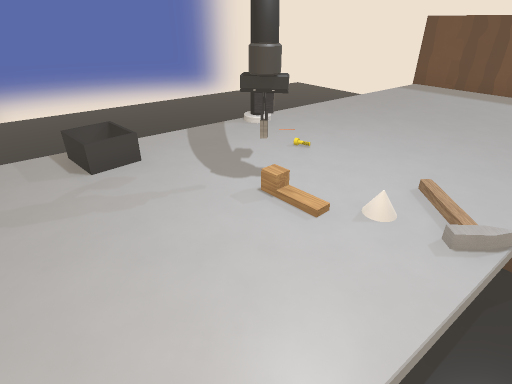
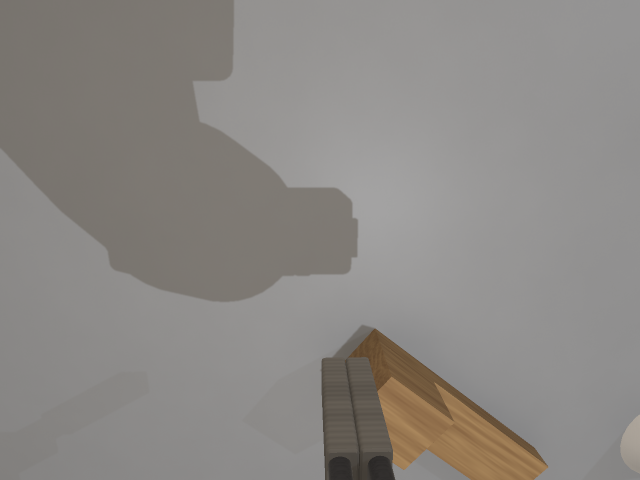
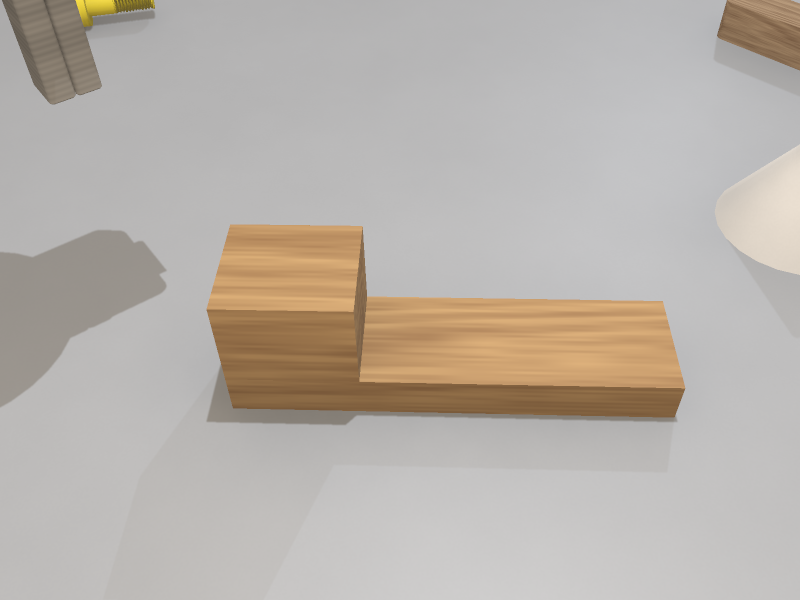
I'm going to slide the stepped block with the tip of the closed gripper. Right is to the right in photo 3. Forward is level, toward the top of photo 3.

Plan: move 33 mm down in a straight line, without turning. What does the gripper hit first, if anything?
Nothing
